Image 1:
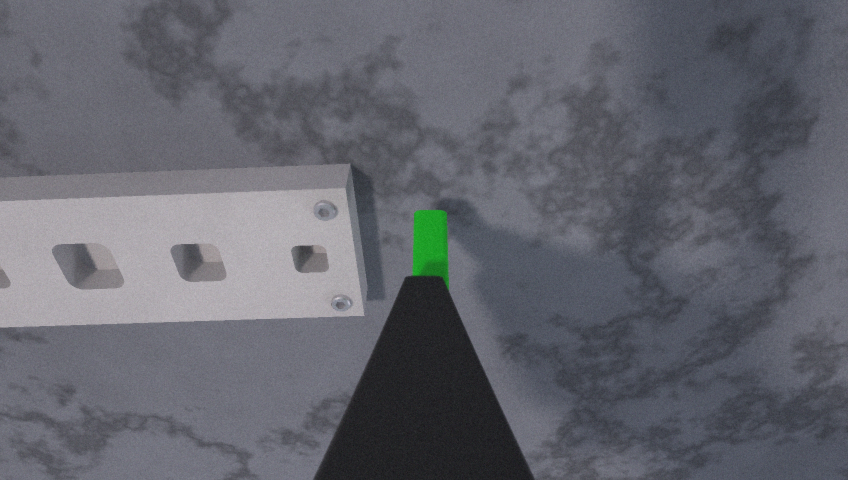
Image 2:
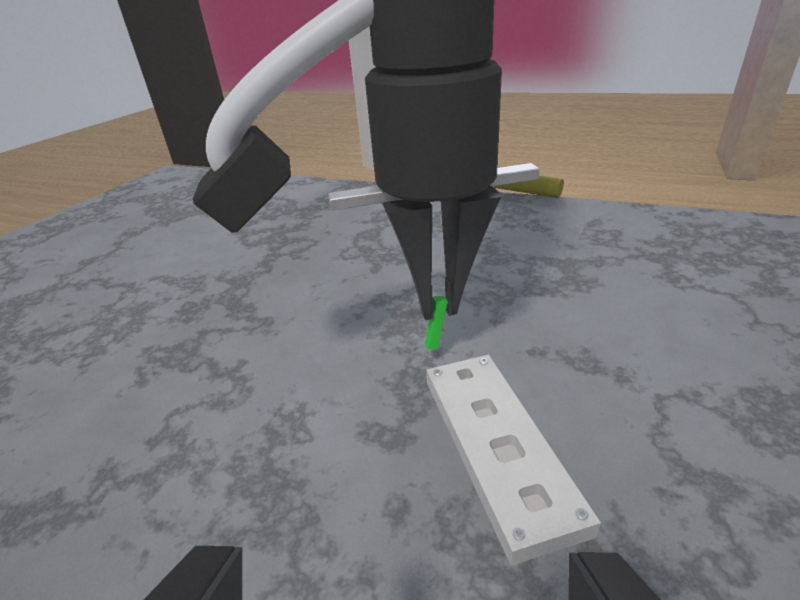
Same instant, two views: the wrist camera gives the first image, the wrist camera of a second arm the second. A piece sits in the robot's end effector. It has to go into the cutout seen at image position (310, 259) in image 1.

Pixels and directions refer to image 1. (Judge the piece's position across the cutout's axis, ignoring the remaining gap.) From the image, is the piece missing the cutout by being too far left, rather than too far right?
No

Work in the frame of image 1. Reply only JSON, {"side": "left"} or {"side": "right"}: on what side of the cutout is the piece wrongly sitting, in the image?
{"side": "right"}

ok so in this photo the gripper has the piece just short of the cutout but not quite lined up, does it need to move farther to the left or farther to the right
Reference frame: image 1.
farther to the left

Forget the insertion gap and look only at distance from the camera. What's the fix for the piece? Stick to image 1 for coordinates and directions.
Move it away from the camera.

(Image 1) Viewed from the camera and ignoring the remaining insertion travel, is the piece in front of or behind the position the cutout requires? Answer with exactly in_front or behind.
in_front

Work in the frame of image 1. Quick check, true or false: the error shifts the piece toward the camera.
True

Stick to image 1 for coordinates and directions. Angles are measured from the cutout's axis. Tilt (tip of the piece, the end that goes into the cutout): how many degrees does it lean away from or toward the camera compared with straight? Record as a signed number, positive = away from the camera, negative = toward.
-11°

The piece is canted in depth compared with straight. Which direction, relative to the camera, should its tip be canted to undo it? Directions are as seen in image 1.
Away from the camera
